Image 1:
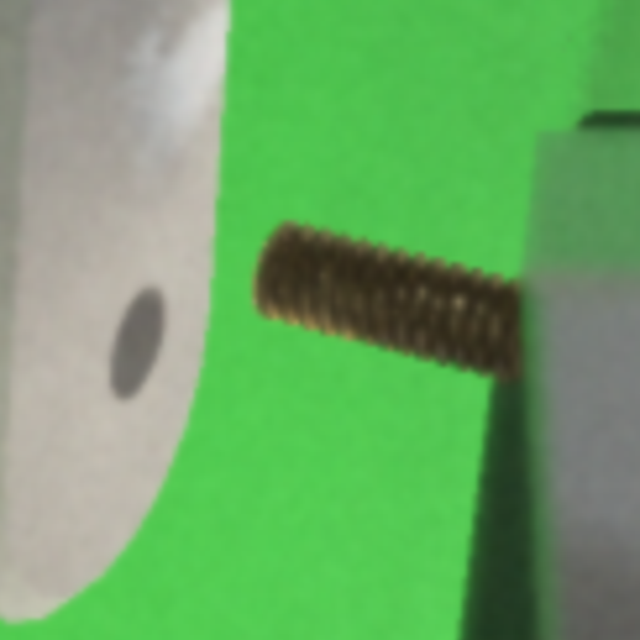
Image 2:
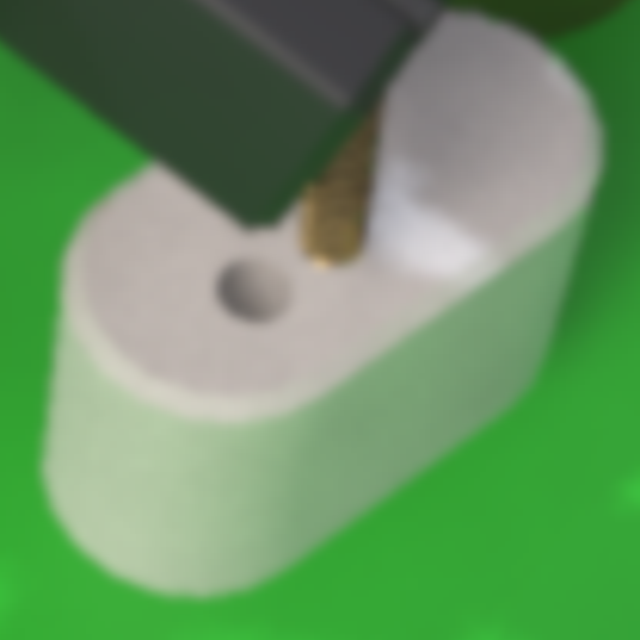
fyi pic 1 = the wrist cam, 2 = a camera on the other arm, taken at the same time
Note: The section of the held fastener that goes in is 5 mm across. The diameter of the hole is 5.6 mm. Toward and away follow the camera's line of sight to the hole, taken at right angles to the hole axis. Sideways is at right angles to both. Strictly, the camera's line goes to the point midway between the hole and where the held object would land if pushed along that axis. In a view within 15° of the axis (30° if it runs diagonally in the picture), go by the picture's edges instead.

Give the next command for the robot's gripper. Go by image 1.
Tilt the held fastener's rear end 2 degrees toward the top of the picture and 2 degrees further from the camera, pivoting on its leading end. Shift the held fastener 5 mm toward the bottom of the picture and 1 mm nearer to the camera. Then slide it straight in.
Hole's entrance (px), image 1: [138, 342]
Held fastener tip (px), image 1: [273, 267]
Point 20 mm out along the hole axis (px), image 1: [516, 430]
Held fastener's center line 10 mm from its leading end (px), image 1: [456, 315]
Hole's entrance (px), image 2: [254, 290]
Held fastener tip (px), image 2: [332, 241]
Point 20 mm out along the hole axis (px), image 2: [285, 118]
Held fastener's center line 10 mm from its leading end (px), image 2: [343, 152]
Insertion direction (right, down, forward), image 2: [-0.07, 0.55, 0.83]
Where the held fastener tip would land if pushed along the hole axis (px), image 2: [322, 288]
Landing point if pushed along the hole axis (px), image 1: [170, 244]

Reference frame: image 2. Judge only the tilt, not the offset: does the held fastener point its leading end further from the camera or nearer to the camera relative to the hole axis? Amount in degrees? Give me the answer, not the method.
Nearer, 1 degree

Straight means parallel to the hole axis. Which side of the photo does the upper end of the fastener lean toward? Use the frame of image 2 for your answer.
The left.
